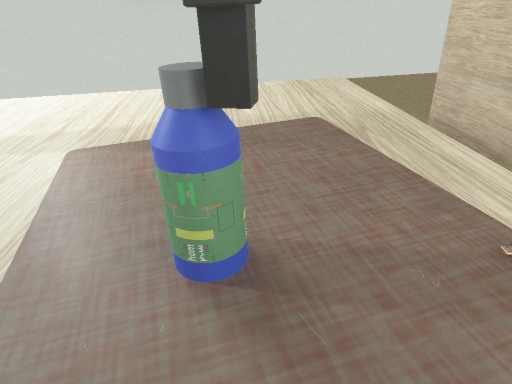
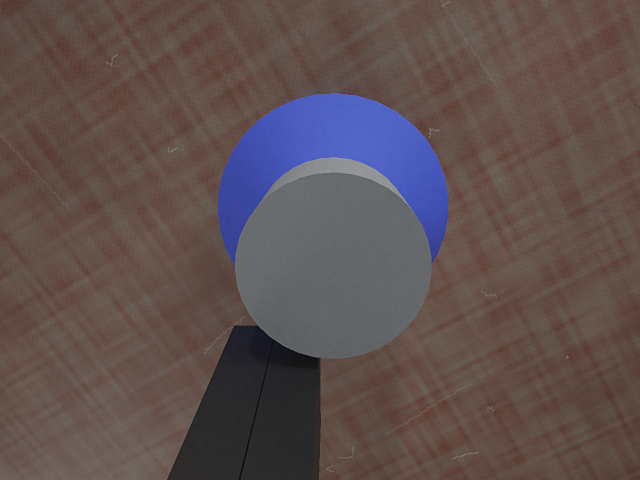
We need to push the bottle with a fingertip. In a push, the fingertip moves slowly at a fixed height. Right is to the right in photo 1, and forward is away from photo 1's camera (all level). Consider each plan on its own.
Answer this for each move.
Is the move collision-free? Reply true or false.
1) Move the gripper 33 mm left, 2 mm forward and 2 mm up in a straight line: false
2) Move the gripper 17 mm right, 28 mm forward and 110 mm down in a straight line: false
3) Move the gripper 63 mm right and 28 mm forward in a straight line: true
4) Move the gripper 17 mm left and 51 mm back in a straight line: true
